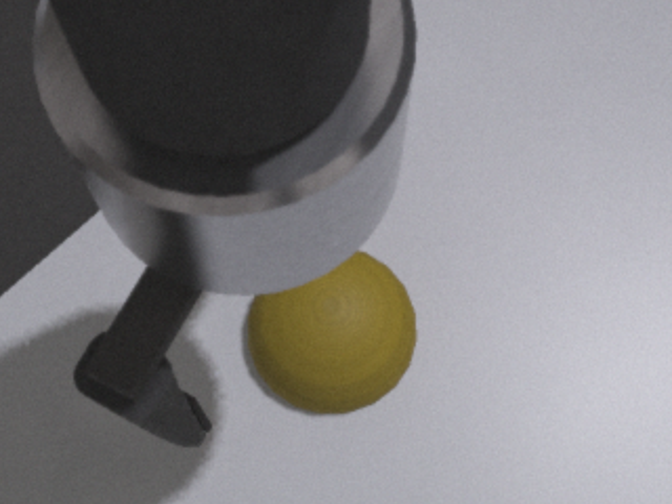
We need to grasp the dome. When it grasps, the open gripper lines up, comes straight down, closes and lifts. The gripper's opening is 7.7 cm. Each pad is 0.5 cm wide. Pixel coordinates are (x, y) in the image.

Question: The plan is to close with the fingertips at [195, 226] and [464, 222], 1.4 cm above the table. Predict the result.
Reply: The fingers miss it, and close on air.
